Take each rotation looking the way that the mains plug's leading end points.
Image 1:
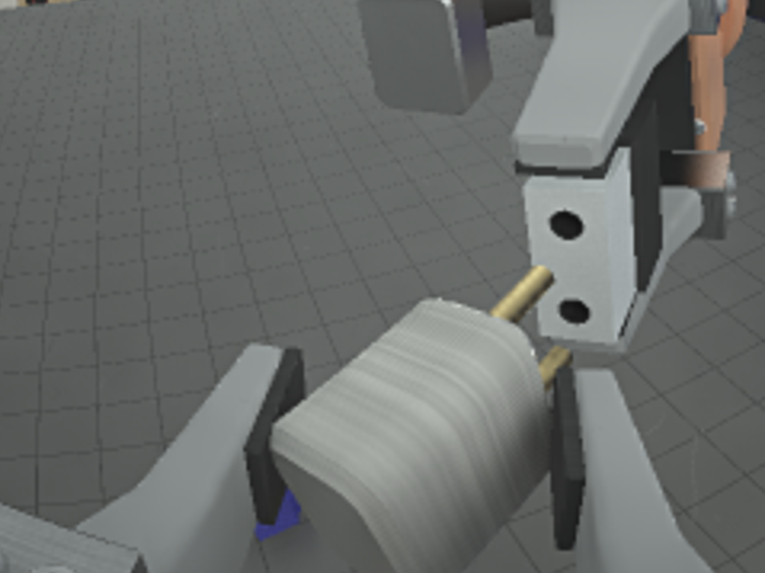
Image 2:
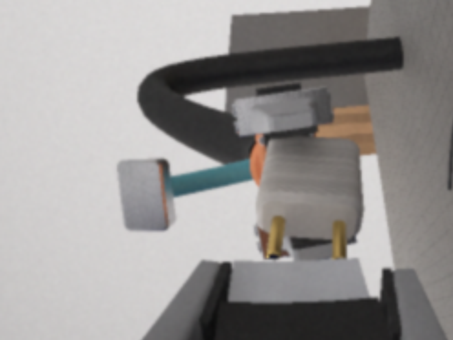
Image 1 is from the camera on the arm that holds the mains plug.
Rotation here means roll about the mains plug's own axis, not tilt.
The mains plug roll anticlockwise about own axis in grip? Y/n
yes

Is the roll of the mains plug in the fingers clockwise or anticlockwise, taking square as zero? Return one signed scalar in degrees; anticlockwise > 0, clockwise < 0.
17
